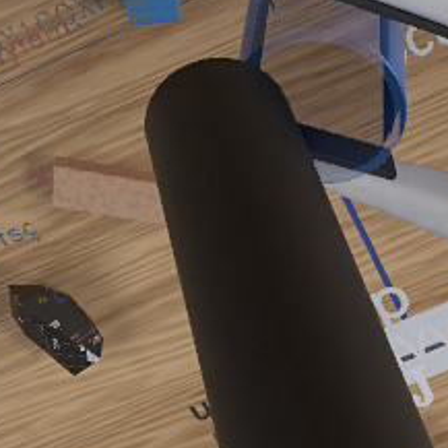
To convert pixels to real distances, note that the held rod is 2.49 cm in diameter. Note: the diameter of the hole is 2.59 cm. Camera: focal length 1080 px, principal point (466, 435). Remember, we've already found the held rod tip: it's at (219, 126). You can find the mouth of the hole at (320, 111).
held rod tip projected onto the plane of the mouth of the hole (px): (222, 114)
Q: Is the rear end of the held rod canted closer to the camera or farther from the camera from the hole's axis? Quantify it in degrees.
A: closer, 4°
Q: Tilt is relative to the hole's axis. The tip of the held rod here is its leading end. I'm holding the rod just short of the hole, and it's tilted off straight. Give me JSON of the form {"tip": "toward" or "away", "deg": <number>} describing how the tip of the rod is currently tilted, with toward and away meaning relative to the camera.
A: {"tip": "away", "deg": 4}
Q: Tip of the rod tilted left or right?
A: Left
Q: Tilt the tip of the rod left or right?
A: Right
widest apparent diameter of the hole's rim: 151 px
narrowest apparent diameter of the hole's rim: 132 px
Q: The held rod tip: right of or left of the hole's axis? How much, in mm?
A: left, 16.5 mm
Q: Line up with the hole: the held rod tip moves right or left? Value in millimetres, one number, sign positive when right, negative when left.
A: +16.5
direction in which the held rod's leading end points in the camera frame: [-0.31, -0.69, 0.65]
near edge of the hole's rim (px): (331, 43)
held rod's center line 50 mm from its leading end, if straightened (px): (184, 320)
